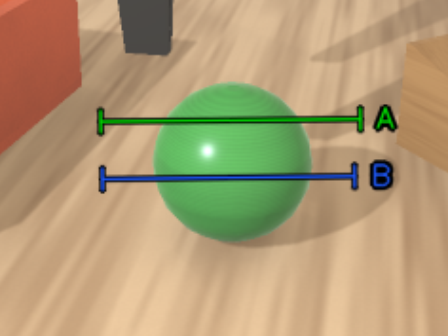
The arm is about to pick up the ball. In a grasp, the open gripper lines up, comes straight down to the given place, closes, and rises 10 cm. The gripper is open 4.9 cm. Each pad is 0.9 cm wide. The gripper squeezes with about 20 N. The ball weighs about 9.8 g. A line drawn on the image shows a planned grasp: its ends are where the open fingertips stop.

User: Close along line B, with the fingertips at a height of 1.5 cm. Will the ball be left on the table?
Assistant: No
